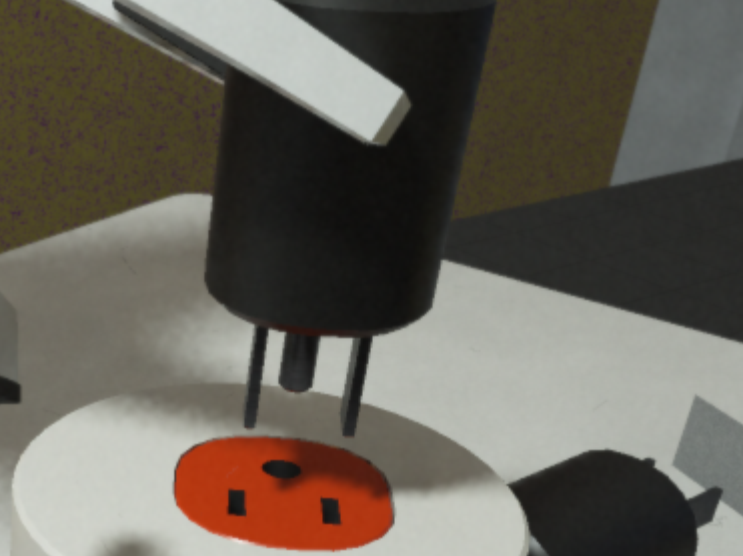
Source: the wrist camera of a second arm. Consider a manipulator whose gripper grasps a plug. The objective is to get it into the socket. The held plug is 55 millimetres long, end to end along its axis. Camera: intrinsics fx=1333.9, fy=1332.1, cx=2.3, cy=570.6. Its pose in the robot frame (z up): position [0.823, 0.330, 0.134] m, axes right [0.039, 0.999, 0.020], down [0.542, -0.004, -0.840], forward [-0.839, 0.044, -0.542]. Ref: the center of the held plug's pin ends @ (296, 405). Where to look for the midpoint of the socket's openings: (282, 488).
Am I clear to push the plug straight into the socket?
Yes. It's lined up and straight, so slide it straight in.
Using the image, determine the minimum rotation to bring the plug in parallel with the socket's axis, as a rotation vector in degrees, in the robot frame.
[0, -1, 0]
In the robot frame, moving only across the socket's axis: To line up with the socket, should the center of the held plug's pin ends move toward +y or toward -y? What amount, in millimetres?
-y, 0.2 mm
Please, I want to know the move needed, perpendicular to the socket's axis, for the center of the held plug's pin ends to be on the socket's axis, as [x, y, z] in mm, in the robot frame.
[0.2, -0.2, 0.0]
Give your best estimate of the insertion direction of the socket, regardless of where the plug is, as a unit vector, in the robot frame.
[0.00, 0.00, -1.00]
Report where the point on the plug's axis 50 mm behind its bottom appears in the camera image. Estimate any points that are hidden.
(358, 12)
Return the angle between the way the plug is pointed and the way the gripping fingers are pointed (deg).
64 degrees
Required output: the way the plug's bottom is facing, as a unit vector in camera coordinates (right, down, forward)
[-0.02, 0.83, 0.56]
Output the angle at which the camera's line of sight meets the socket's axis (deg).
62 degrees
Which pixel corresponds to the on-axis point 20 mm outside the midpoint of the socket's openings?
(302, 356)
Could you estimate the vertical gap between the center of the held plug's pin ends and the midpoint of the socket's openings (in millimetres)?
12.8 mm
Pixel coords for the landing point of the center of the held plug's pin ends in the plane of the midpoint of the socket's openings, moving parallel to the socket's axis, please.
(283, 488)
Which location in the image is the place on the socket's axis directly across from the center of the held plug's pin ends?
(295, 406)
